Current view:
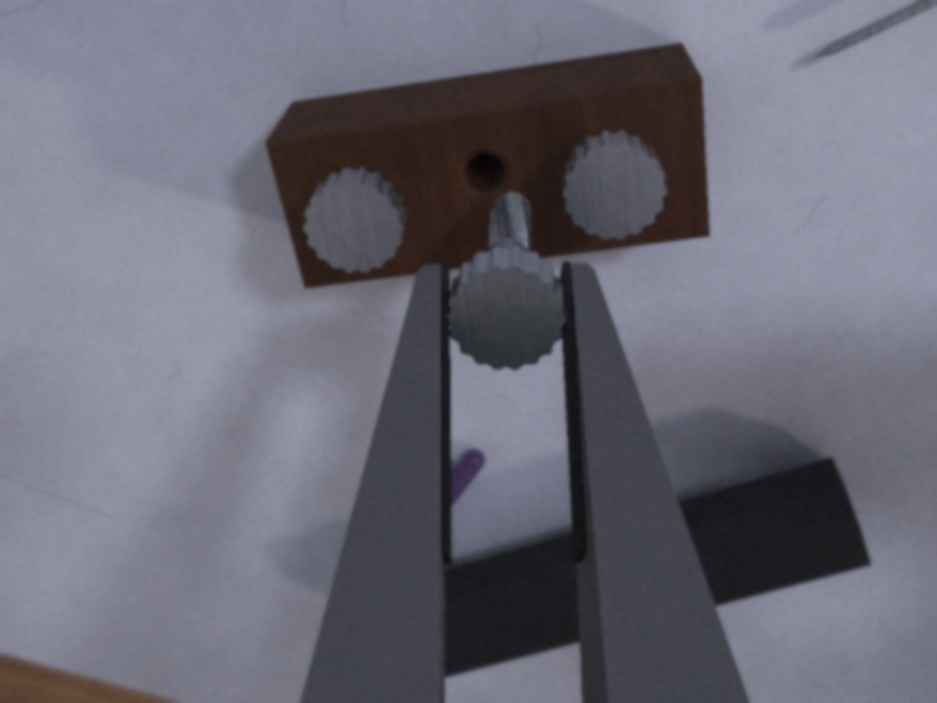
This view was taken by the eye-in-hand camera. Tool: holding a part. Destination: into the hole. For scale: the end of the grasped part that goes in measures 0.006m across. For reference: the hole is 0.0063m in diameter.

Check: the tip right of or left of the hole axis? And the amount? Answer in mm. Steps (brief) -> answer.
Tip at (510,210), hole at (484,175)
Gap along the axis ≈ 7.1 mm
Pushed straight in, it lands at (511,192)
Its miss has a component of 27.2 px right
Scale that way ≈ 6.46 px/mm
Offset = 27.2 / 6.46 = 4.2 mm
Final answer: 4.2 mm right
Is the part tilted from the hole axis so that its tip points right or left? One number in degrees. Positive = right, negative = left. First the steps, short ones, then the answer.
Tip at (510,210)
30 mm back along its center line: (506,302)
If it were straight, that would be at (509,302)
The difference has a component of 2.3 px left
At about 8.05 px/mm, that's 2.3 / 8.05 = 0.3 mm
Its back end leans asin(0.3 / 30) = 1° that way, so its tip points right
Final answer: 1
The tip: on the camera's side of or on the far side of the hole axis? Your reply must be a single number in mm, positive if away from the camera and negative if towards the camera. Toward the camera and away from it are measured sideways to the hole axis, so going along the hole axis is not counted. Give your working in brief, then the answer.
Tip at (510,210), hole at (484,175)
Gap along the axis ≈ 7.1 mm
Pushed straight in, it lands at (511,192)
Its miss has a component of 16.2 px away from the camera
Scale that way ≈ 6.12 px/mm
Offset = 16.2 / 6.12 = 2.6 mm
Final answer: 2.6
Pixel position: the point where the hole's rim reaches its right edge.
(505,176)
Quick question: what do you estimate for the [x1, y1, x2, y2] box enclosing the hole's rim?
[464, 155, 505, 194]
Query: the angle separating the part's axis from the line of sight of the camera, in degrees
22
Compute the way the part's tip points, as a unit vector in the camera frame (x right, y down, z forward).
[0.05, -0.50, 0.86]
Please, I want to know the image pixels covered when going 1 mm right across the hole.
6.5
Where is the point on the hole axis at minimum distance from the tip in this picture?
(483,192)
